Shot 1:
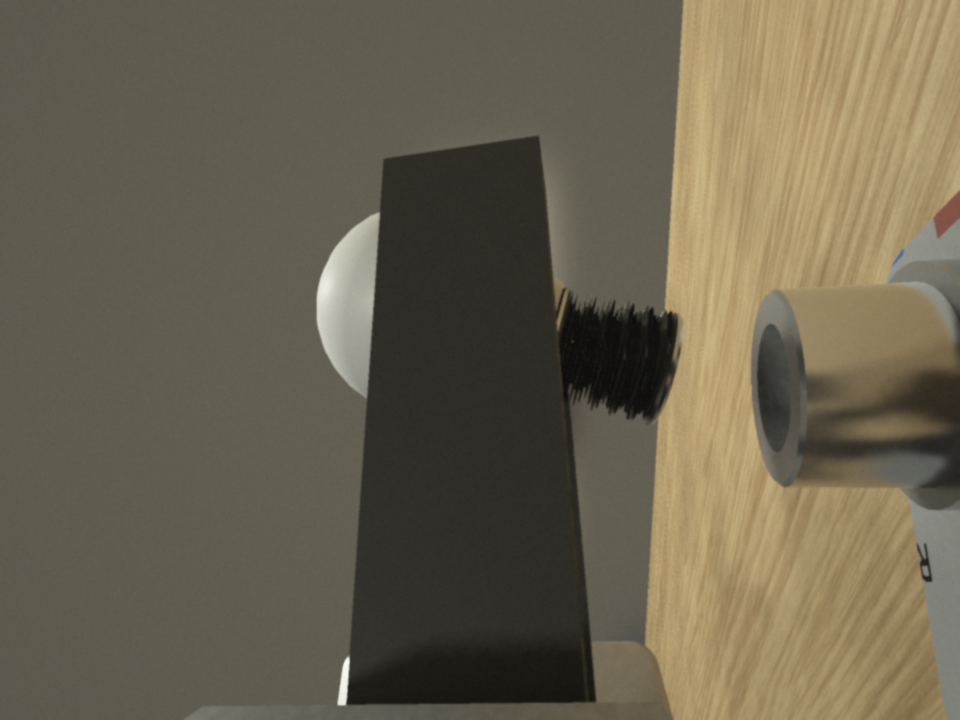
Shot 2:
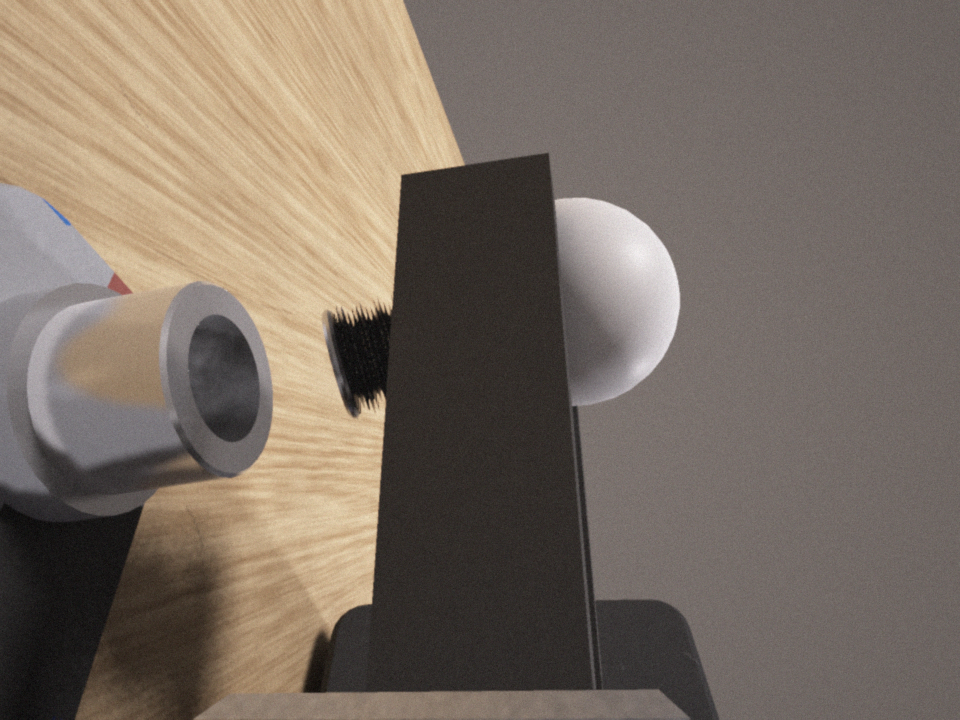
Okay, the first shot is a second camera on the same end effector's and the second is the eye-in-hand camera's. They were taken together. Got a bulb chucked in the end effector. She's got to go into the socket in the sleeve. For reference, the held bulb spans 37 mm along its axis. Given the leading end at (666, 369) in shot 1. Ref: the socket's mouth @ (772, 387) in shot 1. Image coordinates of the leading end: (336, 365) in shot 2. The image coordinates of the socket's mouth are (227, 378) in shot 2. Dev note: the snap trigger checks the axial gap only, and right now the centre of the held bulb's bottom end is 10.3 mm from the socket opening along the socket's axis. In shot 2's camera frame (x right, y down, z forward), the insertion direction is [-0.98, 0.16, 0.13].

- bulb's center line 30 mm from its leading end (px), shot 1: (384, 300)
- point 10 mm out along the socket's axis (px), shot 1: (668, 389)
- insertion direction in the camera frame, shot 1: [0.98, -0.03, -0.20]
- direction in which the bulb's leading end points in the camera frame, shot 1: [0.96, 0.24, -0.13]
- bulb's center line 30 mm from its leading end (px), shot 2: (610, 293)
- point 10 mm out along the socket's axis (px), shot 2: (322, 362)
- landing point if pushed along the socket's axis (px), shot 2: (242, 381)
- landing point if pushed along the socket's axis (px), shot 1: (776, 366)

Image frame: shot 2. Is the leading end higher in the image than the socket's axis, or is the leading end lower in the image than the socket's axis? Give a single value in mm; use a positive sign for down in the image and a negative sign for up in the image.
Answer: 0.6

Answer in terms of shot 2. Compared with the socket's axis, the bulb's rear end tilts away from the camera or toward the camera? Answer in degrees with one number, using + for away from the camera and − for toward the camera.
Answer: 15

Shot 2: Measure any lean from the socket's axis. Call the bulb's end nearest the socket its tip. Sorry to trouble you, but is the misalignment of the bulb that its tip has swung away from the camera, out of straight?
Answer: No

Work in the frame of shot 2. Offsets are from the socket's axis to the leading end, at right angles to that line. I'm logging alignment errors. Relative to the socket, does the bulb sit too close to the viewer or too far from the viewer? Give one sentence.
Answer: It sits too far from the viewer.

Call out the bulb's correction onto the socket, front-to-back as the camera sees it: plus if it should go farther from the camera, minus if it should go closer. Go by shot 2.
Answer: -2.9 mm
